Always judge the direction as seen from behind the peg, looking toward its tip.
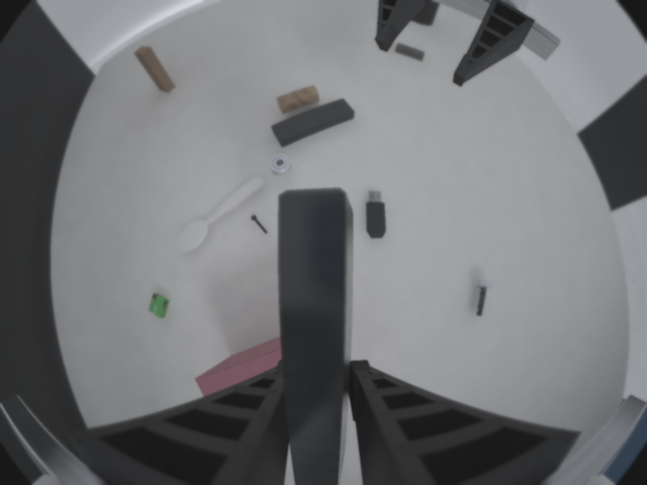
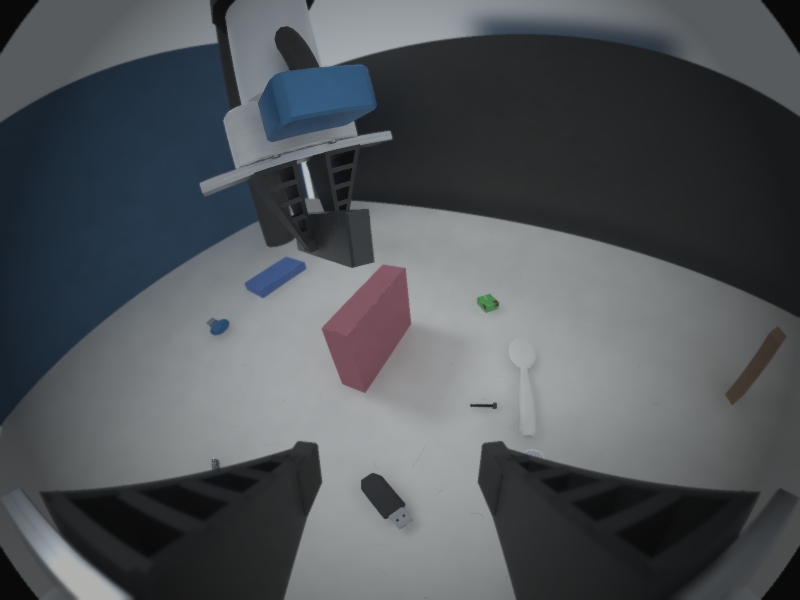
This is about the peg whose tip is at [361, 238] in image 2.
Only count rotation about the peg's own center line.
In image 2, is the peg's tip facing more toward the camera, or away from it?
toward

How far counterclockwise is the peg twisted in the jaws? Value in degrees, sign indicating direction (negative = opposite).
10

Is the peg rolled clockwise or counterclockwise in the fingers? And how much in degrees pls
10° counterclockwise
